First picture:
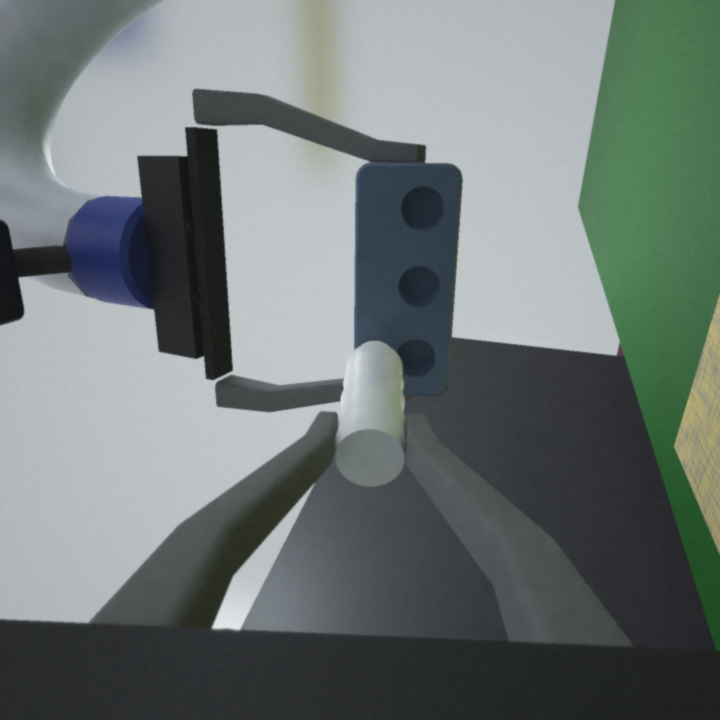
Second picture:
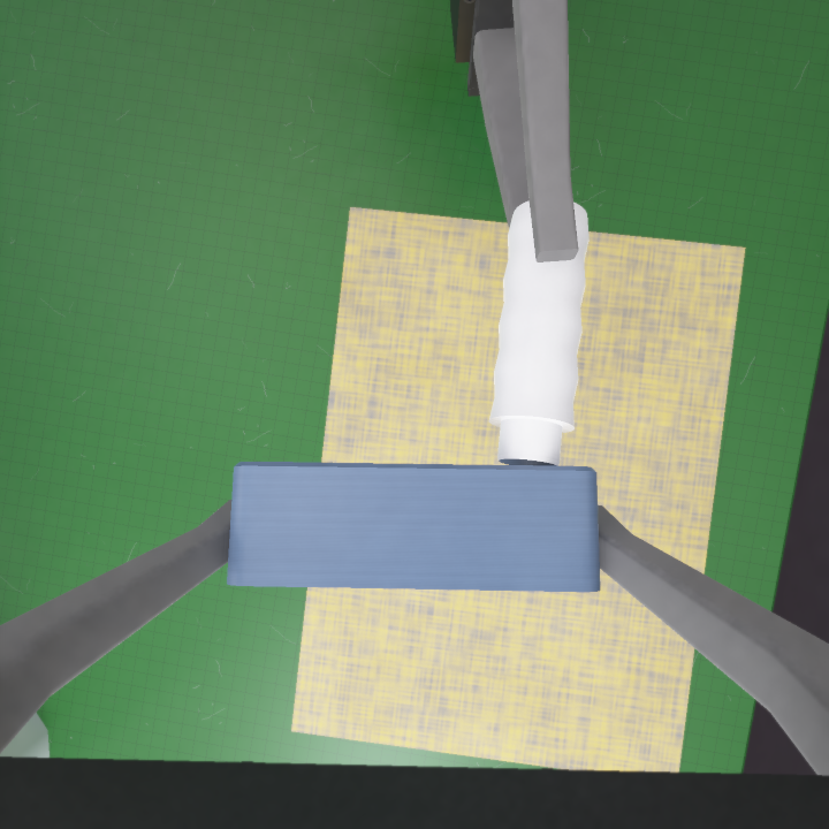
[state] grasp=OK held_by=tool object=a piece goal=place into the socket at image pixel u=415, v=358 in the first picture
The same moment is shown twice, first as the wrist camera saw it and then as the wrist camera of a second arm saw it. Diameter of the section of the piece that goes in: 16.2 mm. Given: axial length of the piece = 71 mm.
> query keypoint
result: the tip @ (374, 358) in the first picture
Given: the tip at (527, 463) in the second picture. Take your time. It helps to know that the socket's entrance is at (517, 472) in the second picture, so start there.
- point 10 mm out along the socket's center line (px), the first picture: (416, 366)
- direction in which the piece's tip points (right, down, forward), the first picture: [0.05, -0.42, 0.90]
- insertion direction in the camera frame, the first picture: [0.08, -0.32, 0.94]
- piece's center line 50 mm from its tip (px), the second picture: (543, 286)
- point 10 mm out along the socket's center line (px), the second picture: (517, 437)
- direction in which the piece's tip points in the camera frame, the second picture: [-0.12, 0.97, -0.19]
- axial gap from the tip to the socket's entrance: 1 mm
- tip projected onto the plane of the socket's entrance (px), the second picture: (527, 467)
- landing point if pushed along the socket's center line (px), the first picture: (375, 357)

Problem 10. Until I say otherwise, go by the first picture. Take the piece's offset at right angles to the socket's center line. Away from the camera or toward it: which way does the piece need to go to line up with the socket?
toward

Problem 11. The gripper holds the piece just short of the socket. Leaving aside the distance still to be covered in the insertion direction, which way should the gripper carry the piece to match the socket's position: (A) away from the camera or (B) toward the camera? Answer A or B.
B

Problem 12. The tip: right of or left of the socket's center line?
left

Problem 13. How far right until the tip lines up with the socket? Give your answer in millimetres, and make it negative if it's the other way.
17

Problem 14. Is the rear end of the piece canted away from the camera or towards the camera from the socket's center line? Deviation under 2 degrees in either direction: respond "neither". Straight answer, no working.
away

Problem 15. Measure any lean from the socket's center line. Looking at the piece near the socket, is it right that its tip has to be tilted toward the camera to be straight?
No
